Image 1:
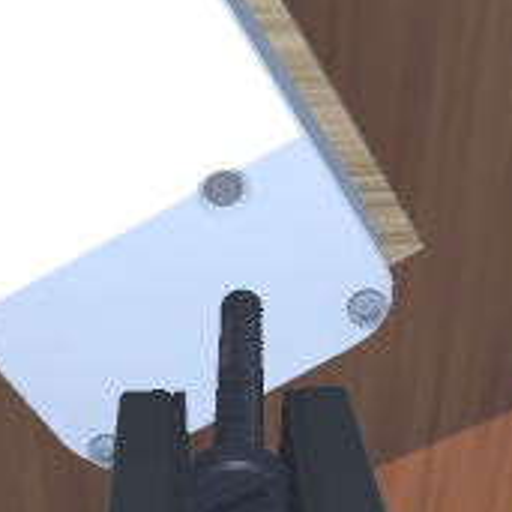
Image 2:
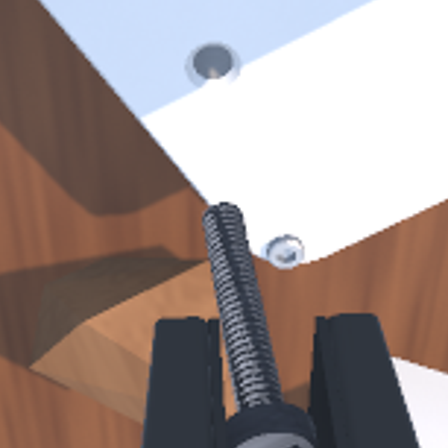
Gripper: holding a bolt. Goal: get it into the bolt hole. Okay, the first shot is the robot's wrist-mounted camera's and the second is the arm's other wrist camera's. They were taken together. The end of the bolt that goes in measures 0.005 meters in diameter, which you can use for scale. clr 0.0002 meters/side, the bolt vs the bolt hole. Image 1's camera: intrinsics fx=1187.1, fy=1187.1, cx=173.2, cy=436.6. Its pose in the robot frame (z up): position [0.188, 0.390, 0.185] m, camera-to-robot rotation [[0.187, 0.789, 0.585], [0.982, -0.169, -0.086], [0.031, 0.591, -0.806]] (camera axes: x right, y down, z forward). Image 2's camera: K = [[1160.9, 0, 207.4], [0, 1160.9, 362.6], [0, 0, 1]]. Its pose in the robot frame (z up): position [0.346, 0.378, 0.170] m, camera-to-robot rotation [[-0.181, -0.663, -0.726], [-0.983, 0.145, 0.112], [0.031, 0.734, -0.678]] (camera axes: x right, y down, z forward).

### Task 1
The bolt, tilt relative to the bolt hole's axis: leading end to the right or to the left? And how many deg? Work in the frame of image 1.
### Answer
right, 5 degrees
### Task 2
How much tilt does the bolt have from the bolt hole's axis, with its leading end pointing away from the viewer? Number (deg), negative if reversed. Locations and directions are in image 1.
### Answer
1
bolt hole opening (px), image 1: (224, 192)
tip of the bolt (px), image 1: (241, 306)
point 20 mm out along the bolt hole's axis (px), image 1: (234, 260)
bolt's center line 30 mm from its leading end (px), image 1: (237, 463)
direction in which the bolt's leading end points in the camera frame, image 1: [0.06, -0.59, 0.81]
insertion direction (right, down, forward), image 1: [-0.03, -0.59, 0.81]
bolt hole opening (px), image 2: (213, 67)
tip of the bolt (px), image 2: (222, 217)
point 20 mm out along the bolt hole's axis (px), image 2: (218, 157)
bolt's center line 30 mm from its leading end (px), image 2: (261, 411)
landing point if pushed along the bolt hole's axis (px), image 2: (213, 67)
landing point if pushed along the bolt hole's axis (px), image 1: (224, 192)
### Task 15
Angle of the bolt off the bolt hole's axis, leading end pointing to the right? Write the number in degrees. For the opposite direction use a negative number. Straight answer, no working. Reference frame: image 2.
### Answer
-5
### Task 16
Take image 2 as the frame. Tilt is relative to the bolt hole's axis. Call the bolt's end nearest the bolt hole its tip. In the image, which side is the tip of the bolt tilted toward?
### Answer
Left
